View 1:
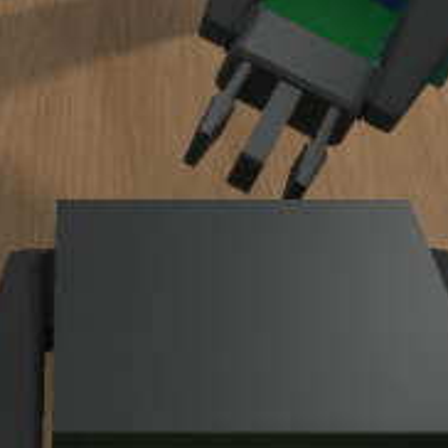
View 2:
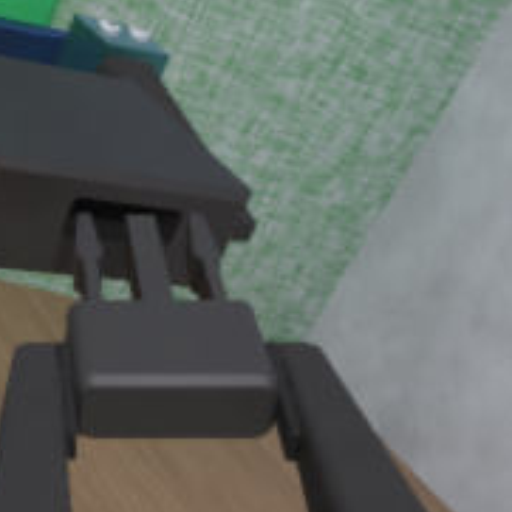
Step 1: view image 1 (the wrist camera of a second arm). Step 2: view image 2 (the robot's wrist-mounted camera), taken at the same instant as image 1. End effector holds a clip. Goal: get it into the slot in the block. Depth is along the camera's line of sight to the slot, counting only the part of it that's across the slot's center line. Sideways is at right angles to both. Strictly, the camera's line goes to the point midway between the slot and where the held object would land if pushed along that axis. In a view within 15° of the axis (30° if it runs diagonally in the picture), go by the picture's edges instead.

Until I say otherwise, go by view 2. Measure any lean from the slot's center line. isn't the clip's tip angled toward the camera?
no

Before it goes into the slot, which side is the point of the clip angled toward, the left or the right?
It's angled toward the right.

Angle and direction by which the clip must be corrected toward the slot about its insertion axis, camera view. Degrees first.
19° clockwise

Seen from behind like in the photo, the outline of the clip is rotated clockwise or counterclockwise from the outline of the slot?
counterclockwise

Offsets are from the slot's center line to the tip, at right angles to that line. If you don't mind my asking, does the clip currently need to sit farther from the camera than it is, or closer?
farther
